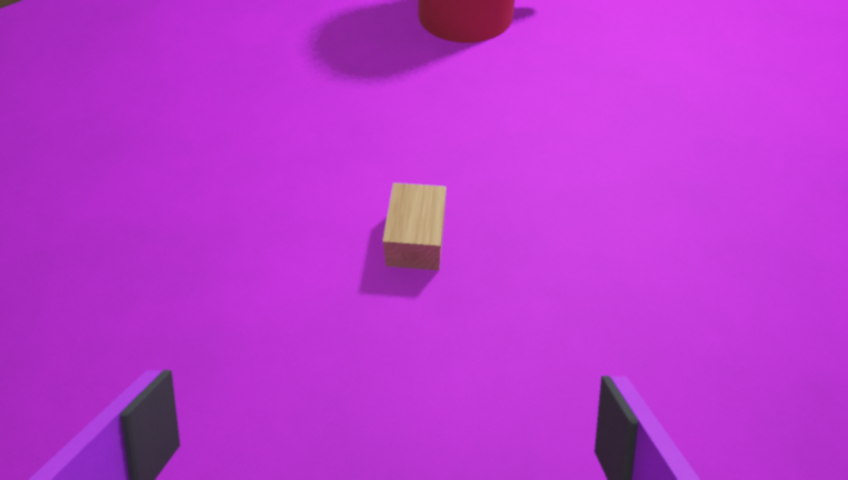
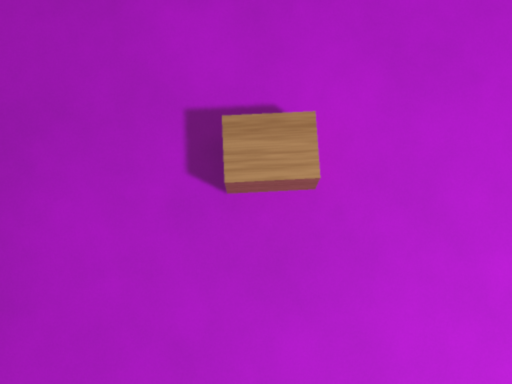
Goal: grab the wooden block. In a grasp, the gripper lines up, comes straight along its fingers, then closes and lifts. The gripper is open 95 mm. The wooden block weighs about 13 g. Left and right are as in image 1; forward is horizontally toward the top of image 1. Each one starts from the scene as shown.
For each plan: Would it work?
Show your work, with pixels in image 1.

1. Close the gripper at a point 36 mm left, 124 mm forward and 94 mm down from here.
Open fingertips: (241, 227) and (430, 229)
Their height above the table: 11 mm
Way in: a finger hits the wooden block at (440, 245).
Answer: No.

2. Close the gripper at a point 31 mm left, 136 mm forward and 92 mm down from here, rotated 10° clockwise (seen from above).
Open fingertips: (258, 194) and (438, 221)
Their height above the table: 13 mm
Way in: a finger hits the wooden block at (431, 244).
Answer: No.

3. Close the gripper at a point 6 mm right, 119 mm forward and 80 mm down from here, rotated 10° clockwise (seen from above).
Open fingertips: (323, 204) and (520, 233)
Their height above the table: 26 mm
Way in: clear.
The fingers overlap it by 5 mm from their tips.
Width at the pads: 27 mm
Once gripped, the pads press on it about 10° from head-on.
Weight: about 13 g
Center of mass: (416, 226)
The pads can hold that.
Answer: Yes.
